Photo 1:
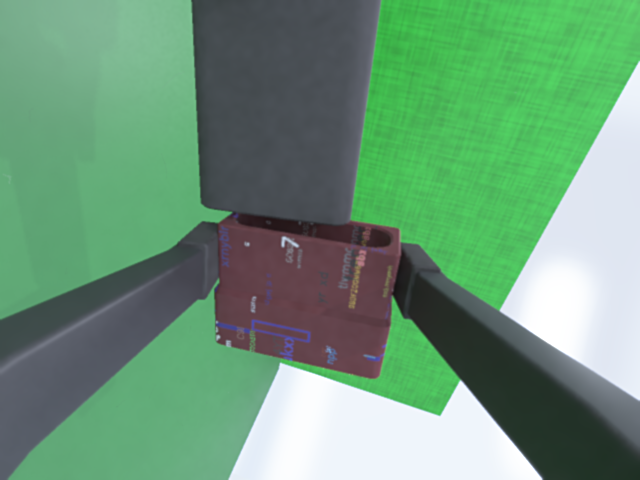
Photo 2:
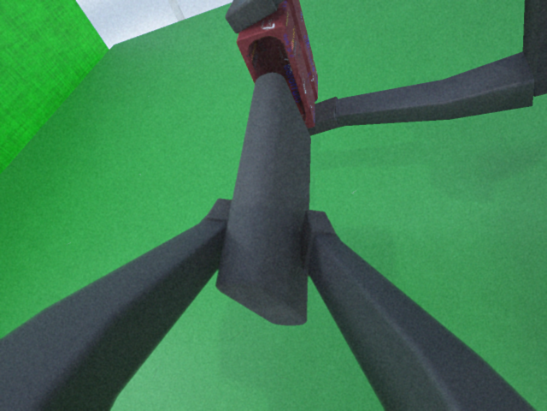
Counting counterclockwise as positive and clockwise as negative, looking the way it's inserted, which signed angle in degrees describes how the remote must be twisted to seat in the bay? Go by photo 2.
-5°
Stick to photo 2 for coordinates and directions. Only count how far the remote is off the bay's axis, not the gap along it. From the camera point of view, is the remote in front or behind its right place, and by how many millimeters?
Behind, 11.2 mm
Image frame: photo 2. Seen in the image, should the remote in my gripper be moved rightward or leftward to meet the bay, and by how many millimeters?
Leftward, 3.6 mm
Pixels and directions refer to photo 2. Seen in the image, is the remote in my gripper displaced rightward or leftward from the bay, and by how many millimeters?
Rightward, 3.6 mm
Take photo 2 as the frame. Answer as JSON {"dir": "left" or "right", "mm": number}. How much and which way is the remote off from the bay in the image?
{"dir": "right", "mm": 3.6}
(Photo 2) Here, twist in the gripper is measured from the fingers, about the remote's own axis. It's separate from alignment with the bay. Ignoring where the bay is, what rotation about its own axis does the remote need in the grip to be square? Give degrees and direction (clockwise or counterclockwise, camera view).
30° clockwise
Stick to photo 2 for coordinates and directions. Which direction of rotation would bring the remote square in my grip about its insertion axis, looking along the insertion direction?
Clockwise
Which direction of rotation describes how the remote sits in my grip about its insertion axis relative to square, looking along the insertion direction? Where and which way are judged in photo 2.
Counterclockwise
